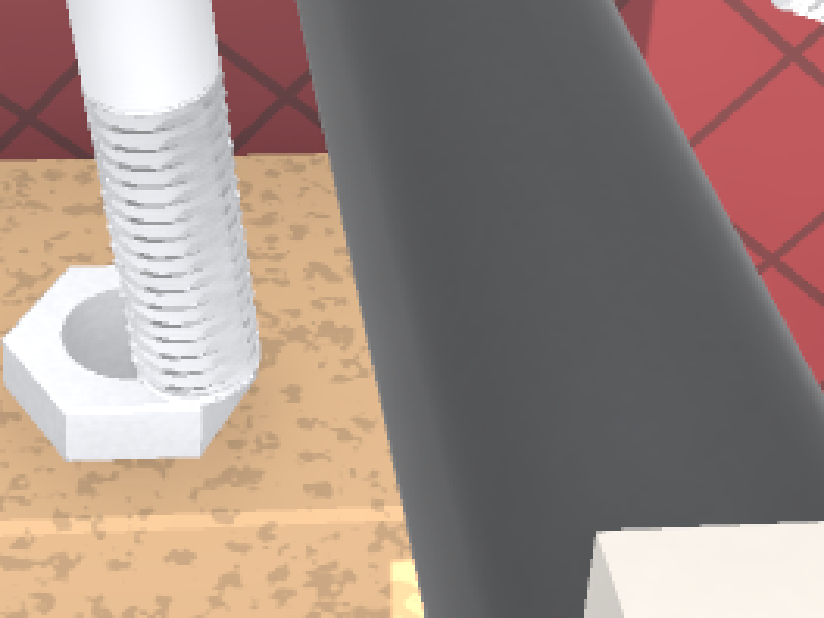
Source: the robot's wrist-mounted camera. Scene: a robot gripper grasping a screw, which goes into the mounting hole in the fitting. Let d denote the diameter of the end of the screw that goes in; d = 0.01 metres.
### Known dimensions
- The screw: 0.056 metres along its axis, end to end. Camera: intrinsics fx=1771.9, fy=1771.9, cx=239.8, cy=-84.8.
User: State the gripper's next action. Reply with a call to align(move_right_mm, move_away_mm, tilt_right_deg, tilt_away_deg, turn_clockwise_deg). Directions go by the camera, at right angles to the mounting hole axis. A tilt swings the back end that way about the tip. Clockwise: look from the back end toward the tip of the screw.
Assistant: align(-5.5, 9.9, 8, 3, 0)
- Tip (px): [198, 361]
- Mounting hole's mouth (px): [131, 331]
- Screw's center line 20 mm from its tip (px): [164, 156]
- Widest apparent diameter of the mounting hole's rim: 138 px
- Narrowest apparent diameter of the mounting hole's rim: 91 px
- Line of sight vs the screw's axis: 46.3°
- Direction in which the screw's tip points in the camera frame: [0.11, 0.86, 0.50]
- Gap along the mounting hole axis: 5.2 mm
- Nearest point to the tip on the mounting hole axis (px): [130, 281]
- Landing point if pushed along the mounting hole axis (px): [197, 414]
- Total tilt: 8.5°
